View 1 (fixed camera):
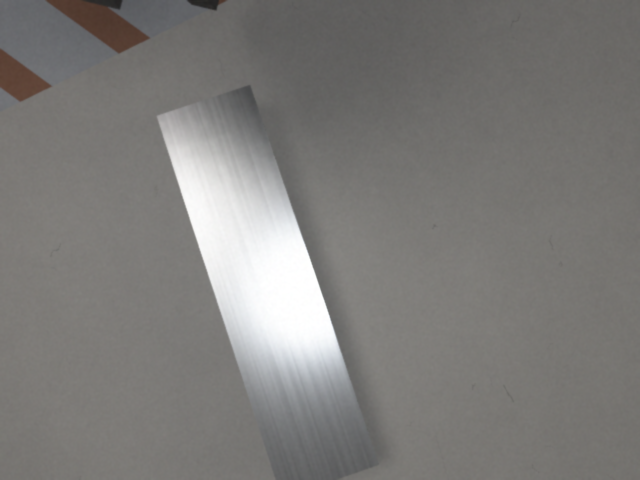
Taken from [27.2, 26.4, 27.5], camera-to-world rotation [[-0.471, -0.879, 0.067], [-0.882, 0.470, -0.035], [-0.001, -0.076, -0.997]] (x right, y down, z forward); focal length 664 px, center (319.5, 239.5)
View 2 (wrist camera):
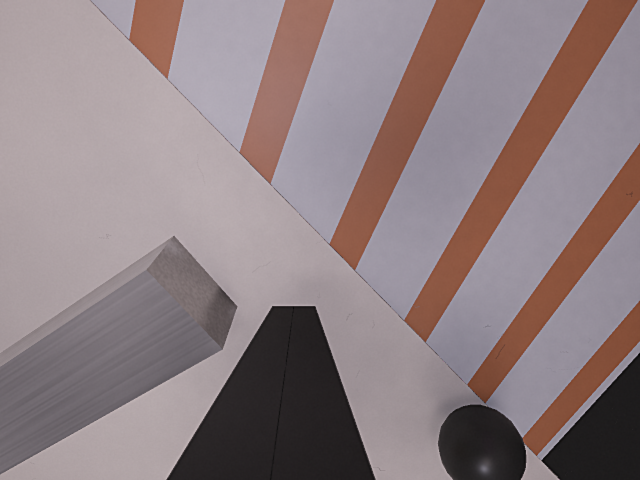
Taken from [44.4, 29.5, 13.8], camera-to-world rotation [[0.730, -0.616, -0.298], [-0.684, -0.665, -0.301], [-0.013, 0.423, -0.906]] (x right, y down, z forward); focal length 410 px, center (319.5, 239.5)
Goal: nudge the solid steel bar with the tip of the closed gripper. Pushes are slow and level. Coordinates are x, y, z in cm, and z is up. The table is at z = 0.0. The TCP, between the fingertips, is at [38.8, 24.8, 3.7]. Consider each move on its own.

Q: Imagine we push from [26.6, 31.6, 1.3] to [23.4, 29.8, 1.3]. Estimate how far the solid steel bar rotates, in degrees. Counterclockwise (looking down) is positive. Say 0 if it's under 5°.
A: 12

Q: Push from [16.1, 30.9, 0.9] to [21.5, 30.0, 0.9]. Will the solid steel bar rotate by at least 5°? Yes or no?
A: No

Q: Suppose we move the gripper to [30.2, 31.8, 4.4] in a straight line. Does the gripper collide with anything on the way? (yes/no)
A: no

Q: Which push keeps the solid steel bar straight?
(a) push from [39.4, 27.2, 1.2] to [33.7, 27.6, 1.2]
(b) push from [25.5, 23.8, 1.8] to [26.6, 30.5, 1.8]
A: (a)

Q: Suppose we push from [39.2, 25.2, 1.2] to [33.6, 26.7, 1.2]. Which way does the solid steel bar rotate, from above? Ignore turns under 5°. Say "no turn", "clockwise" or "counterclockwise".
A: no turn
